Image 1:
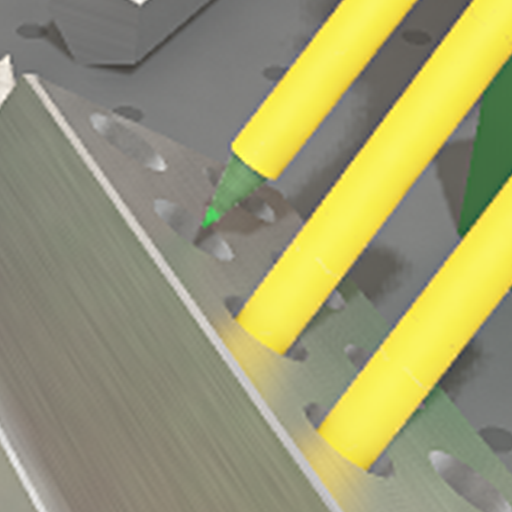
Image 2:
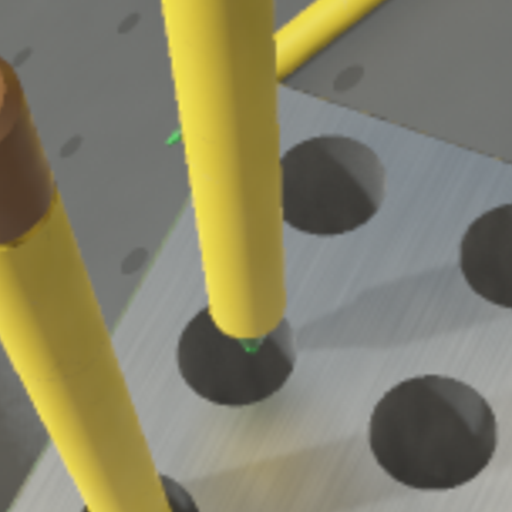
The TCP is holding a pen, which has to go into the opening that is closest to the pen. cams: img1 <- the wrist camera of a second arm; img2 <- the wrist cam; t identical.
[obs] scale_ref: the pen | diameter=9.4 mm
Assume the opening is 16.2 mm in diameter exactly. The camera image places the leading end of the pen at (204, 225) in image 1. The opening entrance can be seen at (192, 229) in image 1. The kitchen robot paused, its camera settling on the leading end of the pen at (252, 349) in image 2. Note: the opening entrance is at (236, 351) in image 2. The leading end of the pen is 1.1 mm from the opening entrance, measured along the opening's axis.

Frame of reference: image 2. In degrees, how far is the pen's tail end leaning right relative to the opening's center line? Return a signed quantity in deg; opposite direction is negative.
1
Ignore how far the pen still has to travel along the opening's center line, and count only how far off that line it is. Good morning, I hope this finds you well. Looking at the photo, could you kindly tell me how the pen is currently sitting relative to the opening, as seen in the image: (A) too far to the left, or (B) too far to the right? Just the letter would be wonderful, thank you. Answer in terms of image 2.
B
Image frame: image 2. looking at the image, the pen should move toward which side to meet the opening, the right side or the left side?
the left side
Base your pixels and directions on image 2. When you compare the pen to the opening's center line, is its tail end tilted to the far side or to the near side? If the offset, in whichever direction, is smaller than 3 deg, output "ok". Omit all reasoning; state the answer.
ok
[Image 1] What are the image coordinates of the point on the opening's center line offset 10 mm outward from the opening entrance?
(227, 181)
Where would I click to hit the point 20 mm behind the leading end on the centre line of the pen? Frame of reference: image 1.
(276, 132)
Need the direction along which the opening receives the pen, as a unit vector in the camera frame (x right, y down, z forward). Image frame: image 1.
[-0.57, 0.79, 0.22]
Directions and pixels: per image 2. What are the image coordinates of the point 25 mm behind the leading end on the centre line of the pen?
(243, 263)
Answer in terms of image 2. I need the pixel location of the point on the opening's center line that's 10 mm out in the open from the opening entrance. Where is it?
(231, 318)
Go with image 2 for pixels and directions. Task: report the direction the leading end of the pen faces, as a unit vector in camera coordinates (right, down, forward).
[0.16, 0.31, 0.94]
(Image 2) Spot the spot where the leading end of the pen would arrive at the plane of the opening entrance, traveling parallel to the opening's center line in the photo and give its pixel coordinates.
(252, 353)
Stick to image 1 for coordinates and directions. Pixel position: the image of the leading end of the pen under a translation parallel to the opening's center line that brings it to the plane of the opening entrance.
(200, 230)
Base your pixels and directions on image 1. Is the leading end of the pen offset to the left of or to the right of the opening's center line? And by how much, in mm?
1.2 mm right
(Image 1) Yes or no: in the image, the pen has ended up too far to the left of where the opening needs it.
No
